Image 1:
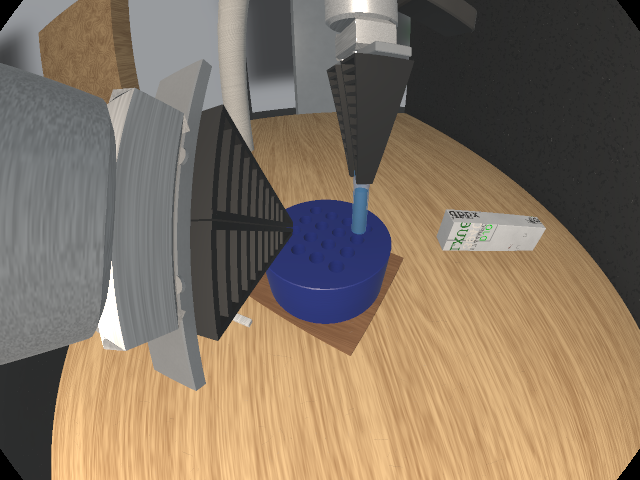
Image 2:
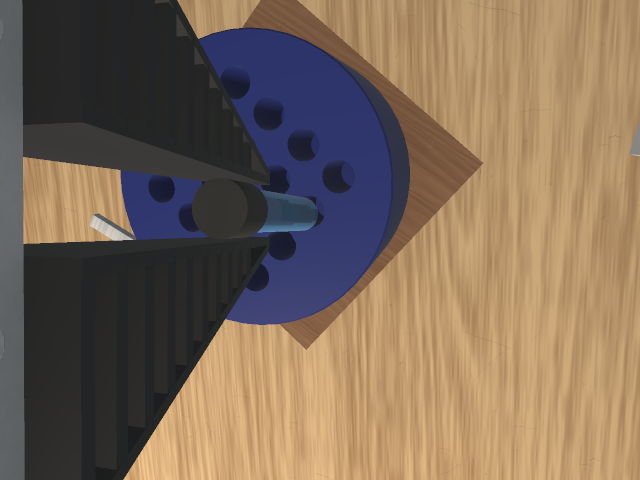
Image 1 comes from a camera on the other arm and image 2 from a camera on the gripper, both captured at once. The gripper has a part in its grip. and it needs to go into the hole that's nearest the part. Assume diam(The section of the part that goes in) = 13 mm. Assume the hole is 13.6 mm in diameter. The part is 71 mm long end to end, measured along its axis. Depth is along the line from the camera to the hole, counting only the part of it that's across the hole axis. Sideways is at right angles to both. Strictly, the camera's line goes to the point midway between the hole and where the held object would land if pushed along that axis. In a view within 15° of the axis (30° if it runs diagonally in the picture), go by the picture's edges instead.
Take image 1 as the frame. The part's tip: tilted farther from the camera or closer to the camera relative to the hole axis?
Closer

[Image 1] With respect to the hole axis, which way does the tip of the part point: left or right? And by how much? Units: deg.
Right, 2°

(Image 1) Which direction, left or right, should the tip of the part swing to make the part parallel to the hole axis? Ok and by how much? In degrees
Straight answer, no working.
Left, 2°

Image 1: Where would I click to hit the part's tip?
(358, 231)

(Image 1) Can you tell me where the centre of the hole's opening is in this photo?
(357, 239)

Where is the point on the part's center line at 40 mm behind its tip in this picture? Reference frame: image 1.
(361, 189)

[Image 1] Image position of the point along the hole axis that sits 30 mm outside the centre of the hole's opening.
(359, 213)

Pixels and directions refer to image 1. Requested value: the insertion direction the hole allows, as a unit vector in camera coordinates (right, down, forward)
[0.02, 0.74, 0.67]

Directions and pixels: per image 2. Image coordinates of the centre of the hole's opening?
(308, 211)

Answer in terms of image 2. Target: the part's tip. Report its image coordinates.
(302, 214)

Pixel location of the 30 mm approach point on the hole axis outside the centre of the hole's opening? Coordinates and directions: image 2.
(282, 222)

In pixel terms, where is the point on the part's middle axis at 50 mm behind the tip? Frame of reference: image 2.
(252, 210)

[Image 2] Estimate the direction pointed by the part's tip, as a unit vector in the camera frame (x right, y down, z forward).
[0.25, -0.02, 0.97]

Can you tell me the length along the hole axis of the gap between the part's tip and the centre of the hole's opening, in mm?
9.9 mm

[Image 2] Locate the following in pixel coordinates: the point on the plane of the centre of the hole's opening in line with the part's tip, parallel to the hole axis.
(310, 210)

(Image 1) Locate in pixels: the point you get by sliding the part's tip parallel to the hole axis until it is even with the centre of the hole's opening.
(357, 239)

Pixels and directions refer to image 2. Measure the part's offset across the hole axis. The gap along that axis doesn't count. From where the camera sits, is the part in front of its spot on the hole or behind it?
in front

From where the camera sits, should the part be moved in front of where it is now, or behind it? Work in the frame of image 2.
behind

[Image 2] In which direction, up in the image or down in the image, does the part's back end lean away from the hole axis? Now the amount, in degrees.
Up, 8°

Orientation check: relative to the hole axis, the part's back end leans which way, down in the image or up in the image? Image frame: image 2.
Up
